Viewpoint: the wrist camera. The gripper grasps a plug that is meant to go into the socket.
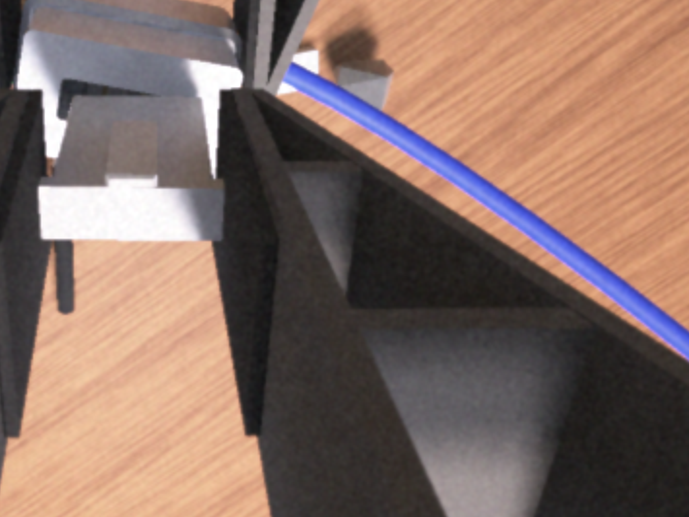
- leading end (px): (138, 115)
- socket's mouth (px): (123, 110)
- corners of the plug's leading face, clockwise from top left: (72, 94), (203, 95), (202, 134), (74, 133)
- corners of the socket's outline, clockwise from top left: (61, 77), (193, 101), (183, 142), (54, 119)
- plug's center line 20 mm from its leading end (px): (132, 193)
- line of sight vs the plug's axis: 22°
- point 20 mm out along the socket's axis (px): (122, 185)
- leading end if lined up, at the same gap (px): (123, 111)
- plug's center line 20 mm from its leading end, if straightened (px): (140, 191)
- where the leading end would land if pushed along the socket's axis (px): (137, 113)

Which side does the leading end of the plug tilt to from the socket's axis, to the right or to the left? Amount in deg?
right, 2°

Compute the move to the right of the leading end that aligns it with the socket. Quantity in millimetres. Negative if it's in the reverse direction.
-2

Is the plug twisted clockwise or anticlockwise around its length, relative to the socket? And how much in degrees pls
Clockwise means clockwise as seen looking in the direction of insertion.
anticlockwise, 11°

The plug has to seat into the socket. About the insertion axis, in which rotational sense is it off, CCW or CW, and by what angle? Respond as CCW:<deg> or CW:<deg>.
CCW:11

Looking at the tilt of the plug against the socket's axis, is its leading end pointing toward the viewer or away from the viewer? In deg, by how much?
toward, 1°
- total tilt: 2°
